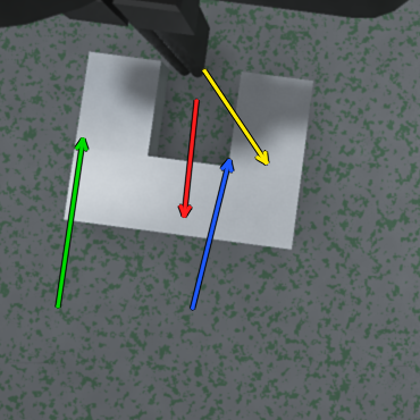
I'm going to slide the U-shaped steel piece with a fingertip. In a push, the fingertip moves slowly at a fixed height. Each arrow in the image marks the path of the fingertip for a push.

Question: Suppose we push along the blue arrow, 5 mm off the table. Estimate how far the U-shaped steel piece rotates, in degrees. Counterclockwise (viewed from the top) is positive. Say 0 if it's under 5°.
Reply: 28

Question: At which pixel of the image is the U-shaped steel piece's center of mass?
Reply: (191, 159)

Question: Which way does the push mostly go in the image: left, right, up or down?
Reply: up

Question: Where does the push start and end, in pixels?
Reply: From (192, 308) to (229, 160)
